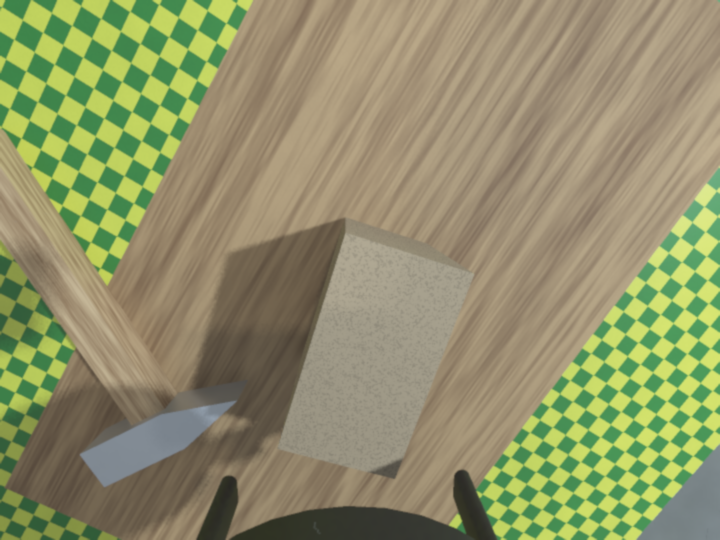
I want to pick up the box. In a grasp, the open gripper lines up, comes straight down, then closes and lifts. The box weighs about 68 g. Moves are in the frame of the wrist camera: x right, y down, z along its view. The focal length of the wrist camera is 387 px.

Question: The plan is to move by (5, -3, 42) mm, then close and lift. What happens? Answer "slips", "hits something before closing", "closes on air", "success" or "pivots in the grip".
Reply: slips
